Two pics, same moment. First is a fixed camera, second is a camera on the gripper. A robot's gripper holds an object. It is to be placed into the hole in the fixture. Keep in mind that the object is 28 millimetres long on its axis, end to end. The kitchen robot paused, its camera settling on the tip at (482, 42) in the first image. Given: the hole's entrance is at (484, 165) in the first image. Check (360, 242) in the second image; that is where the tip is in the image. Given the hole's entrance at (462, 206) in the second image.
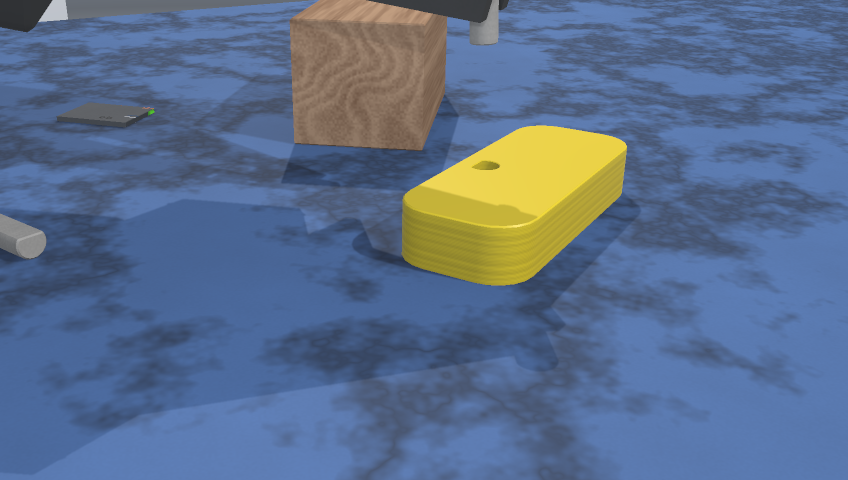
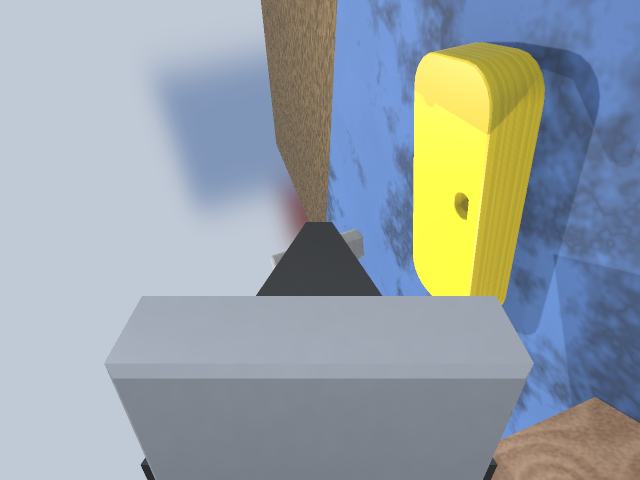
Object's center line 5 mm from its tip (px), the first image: (483, 25)
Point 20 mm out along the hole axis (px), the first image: (487, 102)
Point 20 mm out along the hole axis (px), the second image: (408, 223)
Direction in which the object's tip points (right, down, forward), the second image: [0.93, -0.29, 0.23]
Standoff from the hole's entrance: 37.8 mm
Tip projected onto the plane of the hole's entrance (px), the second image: (466, 209)
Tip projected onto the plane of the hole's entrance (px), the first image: (477, 163)

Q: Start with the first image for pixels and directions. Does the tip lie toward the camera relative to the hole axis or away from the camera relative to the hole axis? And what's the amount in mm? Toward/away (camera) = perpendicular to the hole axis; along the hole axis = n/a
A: Away, 0.9 mm

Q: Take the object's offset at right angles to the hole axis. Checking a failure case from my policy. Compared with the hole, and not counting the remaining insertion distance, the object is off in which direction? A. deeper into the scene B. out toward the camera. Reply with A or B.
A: A

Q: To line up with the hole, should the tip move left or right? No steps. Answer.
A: Right

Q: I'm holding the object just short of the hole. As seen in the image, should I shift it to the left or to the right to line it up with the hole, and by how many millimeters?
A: To the right, 2.4 mm

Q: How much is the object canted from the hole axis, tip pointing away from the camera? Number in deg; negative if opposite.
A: 0
